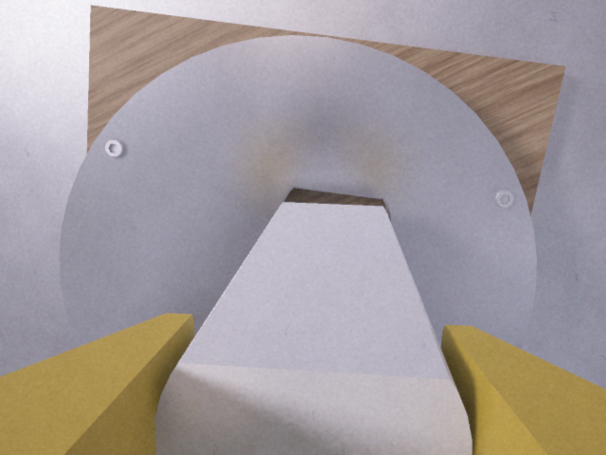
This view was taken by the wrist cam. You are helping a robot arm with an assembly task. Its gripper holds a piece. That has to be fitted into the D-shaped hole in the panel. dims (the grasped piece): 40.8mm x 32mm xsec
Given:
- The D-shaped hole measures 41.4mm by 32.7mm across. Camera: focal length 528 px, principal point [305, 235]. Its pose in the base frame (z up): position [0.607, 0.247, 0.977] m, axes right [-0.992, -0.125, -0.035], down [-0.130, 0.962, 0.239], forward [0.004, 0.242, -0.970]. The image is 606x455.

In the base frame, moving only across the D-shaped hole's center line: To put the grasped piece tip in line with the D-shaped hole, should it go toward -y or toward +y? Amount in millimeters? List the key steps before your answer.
Move to the right ≈ 1.2 mm, along [-0.99, -0.12, 0.00]
Move toward the bottom of the picture ≈ 0.3 mm, along [-0.12, 0.99, 0.00]
y: 1.2 × -0.12 + 0.3 × 0.99 = 0.2 mm
So: +y, 0.2 mm
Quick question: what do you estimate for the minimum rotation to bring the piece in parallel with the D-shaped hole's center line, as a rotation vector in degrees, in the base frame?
[0, -2, 0]
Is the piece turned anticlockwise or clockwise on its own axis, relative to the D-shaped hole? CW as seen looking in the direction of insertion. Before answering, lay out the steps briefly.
Across its tip, its midline runs from [271, 235] to [391, 240]
Matched to the D-shaped hole, that would run from [272, 229] to [391, 246]
So it's rolled about 6° anticlockwise
So: Anticlockwise
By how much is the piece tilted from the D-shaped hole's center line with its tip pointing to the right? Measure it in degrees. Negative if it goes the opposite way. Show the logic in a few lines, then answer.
Tip at [331, 238]
50 mm back along its center line: [326, 287]
If it were straight, that would be at [333, 287]
The difference has a component of 7.4 px to the left
At about 4.07 px/mm, that's 7.4 / 4.07 = 1.8 mm
Its tail end leans asin(1.8 / 50) = 2° that way, so its tip points to the right
So: 2
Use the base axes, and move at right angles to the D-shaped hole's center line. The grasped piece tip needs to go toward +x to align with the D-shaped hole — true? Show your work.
Move to the right ≈ 1.2 mm, along [-0.99, -0.12, 0.00]
Move toward the bottom of the picture ≈ 0.3 mm, along [-0.12, 0.99, 0.00]
x: 1.2 × -0.99 + 0.3 × -0.12 = -1.2 mm
So: No
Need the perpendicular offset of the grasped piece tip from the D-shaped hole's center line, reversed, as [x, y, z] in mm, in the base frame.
[-1.2, 0.1, 0.0]
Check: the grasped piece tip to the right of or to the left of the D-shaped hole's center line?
Left
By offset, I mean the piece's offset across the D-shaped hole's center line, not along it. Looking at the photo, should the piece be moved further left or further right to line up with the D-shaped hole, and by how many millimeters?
Further right, 1.2 mm
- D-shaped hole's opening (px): [333, 224]
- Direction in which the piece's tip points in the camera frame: [0.07, -0.24, 0.97]
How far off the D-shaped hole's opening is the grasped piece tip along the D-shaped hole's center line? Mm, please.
Hard to tell when looking along the axis: about 15 to 36 mm. A side view would help.
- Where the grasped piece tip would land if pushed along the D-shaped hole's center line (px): [330, 224]
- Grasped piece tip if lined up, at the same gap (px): [334, 238]
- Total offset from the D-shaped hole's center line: 1.3 mm
